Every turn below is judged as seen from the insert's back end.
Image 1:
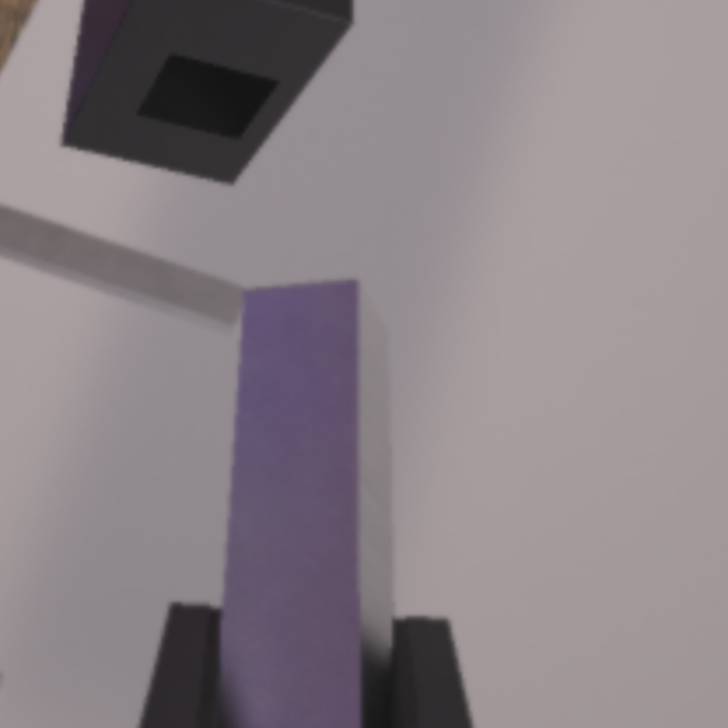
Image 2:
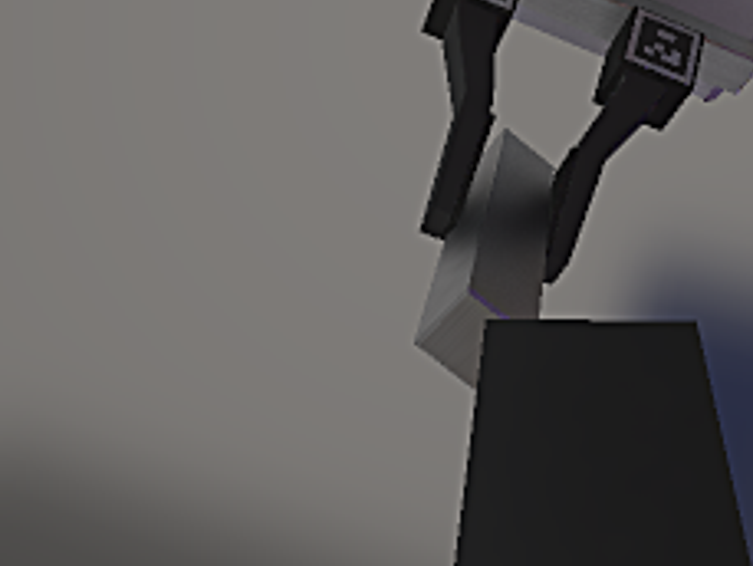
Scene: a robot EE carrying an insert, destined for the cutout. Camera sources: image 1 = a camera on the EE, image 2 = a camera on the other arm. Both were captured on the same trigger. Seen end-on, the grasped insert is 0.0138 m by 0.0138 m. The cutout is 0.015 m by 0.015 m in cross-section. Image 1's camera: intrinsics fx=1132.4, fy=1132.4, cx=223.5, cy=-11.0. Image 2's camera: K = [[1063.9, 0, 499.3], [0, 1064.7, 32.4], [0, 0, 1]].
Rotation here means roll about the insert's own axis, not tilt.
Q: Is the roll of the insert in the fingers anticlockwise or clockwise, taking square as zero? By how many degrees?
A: anticlockwise, 17°
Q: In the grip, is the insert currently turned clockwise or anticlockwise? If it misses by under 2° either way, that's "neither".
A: anticlockwise
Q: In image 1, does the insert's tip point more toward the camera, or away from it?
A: away
